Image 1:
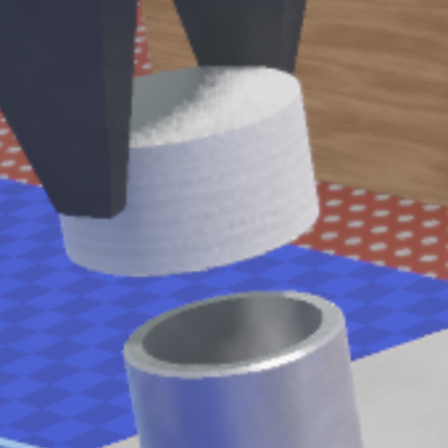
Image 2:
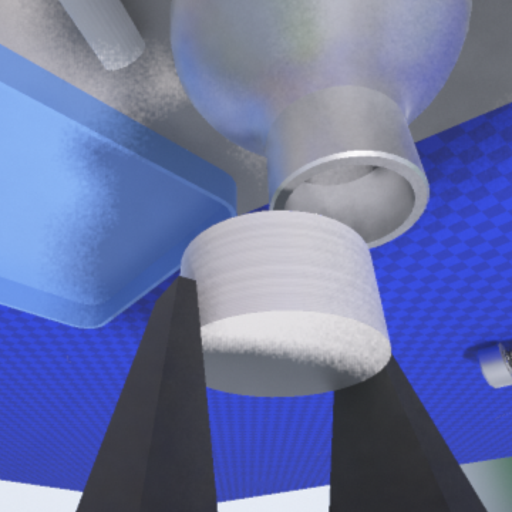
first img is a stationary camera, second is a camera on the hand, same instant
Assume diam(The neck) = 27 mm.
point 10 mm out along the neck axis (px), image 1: [219, 252]
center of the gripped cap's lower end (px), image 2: [274, 268]
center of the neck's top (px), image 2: [348, 210]
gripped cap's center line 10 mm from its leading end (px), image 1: [179, 153]
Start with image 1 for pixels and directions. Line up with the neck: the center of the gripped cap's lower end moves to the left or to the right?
right
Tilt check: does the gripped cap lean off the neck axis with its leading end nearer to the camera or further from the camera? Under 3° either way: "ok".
ok
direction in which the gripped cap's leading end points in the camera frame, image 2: [0.01, -0.77, 0.64]
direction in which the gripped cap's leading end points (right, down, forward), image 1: [0.14, 0.91, 0.40]
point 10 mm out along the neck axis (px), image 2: [357, 258]
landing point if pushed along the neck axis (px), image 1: [203, 297]
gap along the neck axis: 8.8 mm
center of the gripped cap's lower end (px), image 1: [192, 230]
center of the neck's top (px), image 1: [232, 330]
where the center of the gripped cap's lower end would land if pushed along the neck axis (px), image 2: [271, 227]
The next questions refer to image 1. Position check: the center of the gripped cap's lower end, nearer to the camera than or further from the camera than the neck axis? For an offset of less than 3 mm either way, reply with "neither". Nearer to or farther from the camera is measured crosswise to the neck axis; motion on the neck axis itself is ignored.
further
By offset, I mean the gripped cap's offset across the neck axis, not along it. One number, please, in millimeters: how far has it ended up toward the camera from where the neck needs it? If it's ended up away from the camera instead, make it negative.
-13.4 mm
